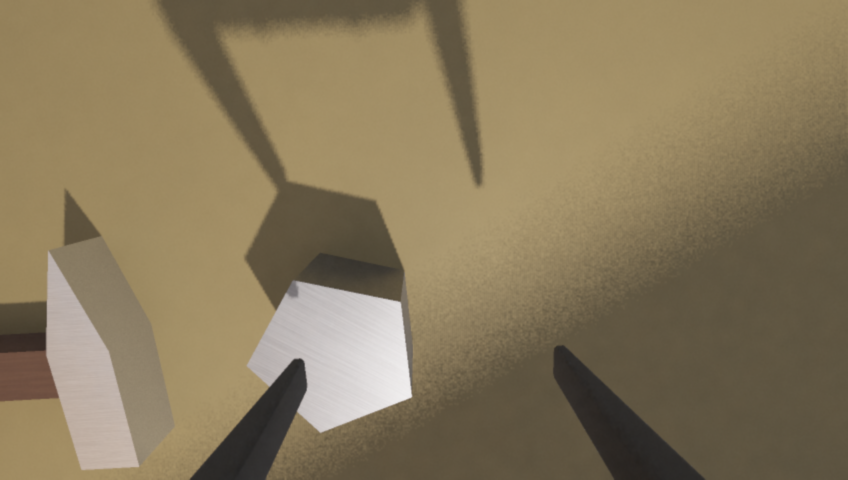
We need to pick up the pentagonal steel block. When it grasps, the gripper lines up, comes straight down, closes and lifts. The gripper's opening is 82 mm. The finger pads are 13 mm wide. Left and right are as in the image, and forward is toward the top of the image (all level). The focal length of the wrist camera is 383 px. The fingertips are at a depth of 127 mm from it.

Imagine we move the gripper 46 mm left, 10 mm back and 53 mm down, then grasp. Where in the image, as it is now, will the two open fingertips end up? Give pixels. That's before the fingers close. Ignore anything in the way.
(240, 329) and (415, 320)

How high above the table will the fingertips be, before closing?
14 mm

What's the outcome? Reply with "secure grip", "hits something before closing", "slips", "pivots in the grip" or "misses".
secure grip
